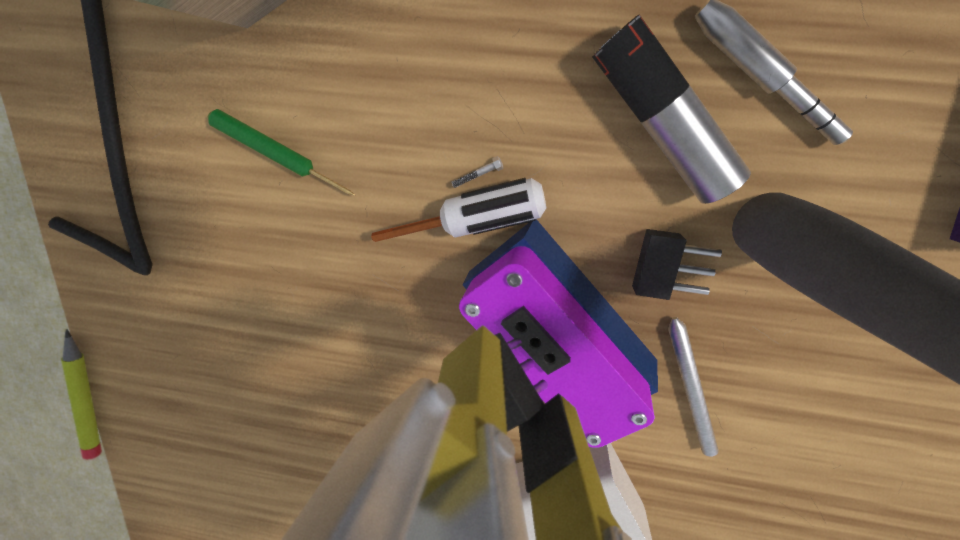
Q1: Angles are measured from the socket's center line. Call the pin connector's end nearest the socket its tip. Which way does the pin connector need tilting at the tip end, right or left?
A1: Left
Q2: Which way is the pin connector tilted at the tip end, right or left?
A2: Right
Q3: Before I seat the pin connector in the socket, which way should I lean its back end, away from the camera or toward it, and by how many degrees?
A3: Away from the camera, by 17 degrees.
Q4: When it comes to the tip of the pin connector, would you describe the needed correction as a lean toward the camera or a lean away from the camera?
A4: Toward
